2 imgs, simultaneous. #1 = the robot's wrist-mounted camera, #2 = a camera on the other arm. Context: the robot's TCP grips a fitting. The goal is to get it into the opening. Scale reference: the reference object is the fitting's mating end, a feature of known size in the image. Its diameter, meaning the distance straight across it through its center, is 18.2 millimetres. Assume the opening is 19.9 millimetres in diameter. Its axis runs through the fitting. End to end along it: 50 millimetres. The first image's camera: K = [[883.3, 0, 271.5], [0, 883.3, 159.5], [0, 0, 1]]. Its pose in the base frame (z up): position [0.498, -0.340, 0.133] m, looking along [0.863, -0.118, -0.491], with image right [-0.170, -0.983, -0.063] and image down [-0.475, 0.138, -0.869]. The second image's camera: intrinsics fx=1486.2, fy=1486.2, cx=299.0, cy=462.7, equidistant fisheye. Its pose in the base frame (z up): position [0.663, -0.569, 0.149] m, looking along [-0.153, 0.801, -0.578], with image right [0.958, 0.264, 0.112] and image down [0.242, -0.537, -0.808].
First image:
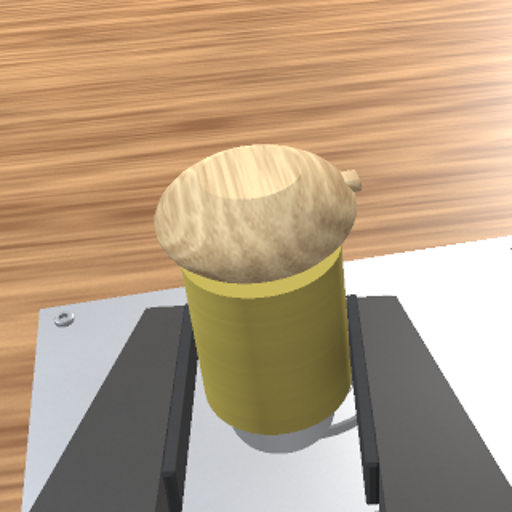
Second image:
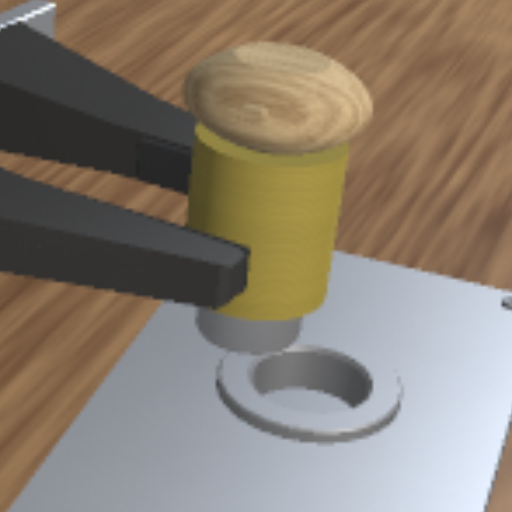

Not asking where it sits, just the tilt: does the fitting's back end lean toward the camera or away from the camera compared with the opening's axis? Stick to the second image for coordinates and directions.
away
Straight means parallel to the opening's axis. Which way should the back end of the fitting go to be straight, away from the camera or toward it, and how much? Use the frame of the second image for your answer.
Toward the camera, 2 degrees.
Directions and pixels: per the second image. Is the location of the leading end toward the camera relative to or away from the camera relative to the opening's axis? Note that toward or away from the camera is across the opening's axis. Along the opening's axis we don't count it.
away
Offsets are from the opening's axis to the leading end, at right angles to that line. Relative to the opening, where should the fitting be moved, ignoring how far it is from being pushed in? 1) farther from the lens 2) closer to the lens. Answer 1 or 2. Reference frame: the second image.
2
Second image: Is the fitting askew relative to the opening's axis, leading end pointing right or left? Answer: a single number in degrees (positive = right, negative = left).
-1
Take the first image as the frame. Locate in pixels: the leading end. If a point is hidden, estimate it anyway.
(282, 415)
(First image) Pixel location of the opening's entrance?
(304, 367)
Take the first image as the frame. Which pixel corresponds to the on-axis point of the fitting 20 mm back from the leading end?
(271, 326)
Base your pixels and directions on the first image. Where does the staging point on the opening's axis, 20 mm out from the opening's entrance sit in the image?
(299, 283)
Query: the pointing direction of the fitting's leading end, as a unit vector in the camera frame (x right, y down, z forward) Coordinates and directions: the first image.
[0.10, 0.87, 0.49]
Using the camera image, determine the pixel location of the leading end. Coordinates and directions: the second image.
(247, 329)
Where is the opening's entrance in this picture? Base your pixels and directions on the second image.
(310, 378)
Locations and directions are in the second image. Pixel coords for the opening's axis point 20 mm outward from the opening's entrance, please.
(324, 274)
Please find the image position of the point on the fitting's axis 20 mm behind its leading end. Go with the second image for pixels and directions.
(260, 225)
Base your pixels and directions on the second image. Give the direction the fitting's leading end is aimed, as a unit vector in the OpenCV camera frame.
[-0.13, 0.83, 0.55]
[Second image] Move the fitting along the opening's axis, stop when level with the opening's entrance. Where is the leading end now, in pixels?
(246, 342)
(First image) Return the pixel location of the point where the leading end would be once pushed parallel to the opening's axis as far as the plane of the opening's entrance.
(283, 425)
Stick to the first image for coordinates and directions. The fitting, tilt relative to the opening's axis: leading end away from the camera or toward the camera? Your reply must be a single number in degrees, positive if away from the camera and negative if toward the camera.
0
